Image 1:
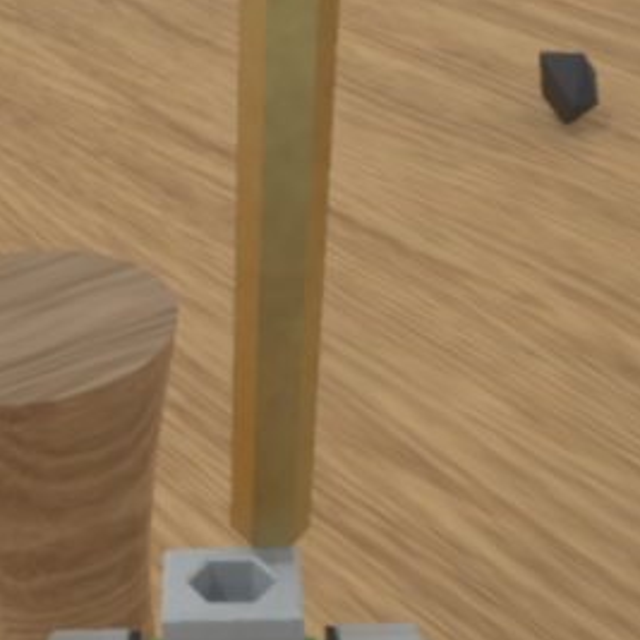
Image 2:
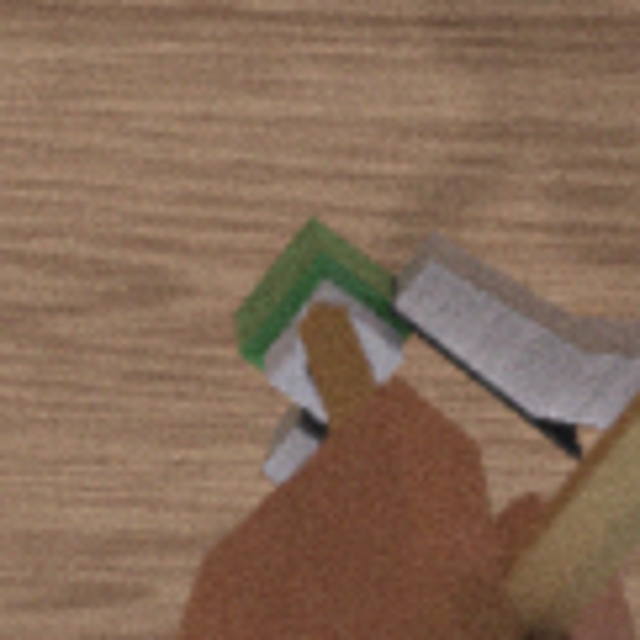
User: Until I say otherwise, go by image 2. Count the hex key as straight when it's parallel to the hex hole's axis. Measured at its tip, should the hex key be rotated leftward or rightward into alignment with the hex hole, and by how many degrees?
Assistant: Rightward, 1.8°

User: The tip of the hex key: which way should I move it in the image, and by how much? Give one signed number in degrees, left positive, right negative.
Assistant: -1.8°

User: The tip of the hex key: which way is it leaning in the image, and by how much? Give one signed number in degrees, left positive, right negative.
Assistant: 1.8°

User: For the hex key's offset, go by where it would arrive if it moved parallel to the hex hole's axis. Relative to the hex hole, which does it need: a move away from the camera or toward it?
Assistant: away

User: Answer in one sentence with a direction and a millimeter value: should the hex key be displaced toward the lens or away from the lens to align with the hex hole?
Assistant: It should be displaced 4 mm away from the lens.
